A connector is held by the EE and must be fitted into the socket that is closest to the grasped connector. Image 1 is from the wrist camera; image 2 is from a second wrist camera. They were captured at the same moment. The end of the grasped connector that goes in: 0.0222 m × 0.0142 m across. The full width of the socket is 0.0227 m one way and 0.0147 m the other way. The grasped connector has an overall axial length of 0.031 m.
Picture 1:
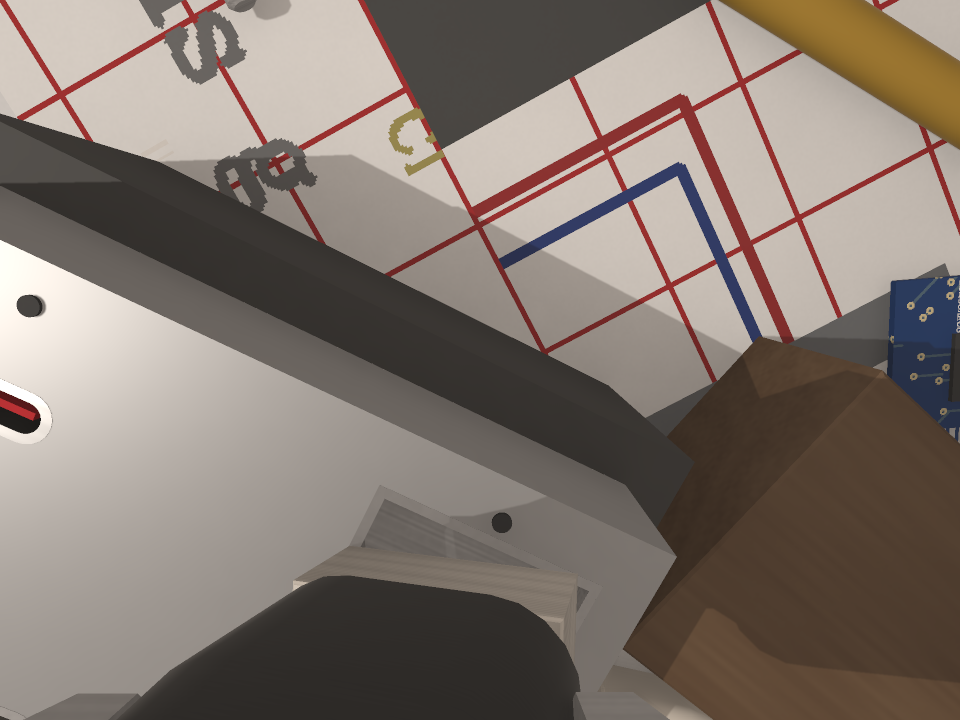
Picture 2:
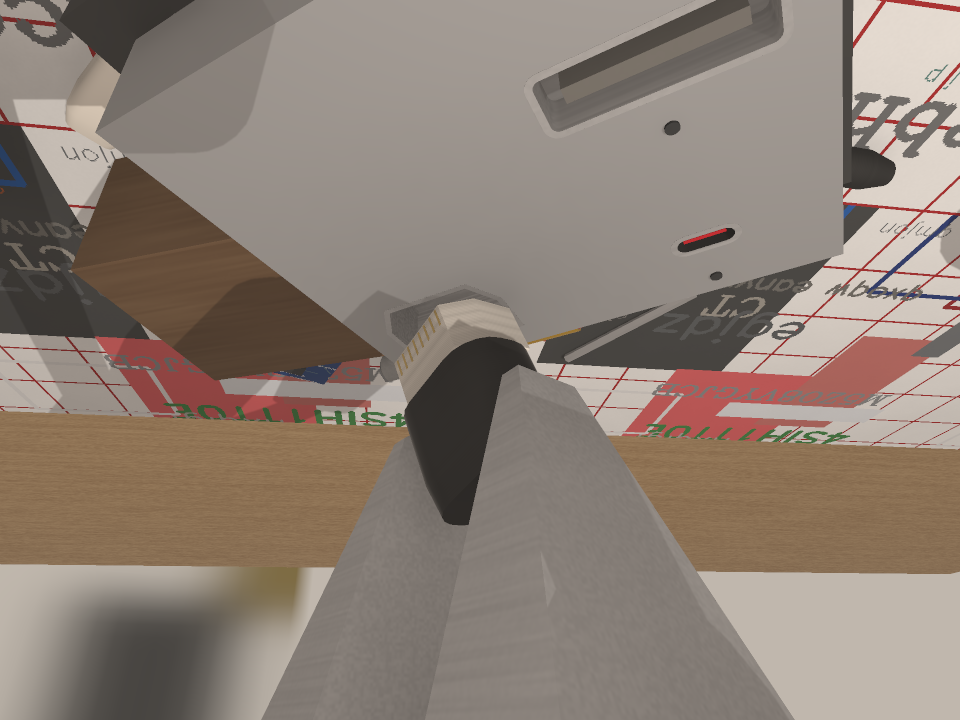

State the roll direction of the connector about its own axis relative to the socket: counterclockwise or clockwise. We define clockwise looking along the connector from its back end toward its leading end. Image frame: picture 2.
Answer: Counterclockwise
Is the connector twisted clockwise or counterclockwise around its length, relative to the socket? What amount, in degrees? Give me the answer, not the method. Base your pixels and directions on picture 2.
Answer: Counterclockwise, 26°
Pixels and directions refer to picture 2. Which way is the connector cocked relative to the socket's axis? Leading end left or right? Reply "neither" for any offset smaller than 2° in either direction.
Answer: Left
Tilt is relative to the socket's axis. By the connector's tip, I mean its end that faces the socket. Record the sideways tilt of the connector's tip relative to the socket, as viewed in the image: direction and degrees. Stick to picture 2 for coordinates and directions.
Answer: Left, 18°
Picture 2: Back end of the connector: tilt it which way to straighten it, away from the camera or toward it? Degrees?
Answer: Away from the camera, 9°
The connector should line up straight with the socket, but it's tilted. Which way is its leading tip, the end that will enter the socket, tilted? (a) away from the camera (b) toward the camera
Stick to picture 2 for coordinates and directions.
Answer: a
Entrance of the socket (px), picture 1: (456, 606)
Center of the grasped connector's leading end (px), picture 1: (456, 633)
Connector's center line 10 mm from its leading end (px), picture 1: (418, 687)
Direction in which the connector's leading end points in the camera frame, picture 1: [0.25, 0.01, 0.97]
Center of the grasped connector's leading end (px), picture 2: (446, 341)
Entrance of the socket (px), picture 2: (446, 321)
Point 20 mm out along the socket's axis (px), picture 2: (445, 417)
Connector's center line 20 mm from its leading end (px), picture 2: (481, 428)
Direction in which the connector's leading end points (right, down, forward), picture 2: [-0.33, -0.75, 0.58]
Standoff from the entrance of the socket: 4.5 mm
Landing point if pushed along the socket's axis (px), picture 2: (446, 321)
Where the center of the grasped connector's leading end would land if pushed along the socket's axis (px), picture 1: (456, 606)
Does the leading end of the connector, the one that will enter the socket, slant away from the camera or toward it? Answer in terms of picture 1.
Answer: away
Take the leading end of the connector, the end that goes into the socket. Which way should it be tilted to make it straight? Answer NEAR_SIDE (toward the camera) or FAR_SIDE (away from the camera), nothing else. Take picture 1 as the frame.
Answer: NEAR_SIDE
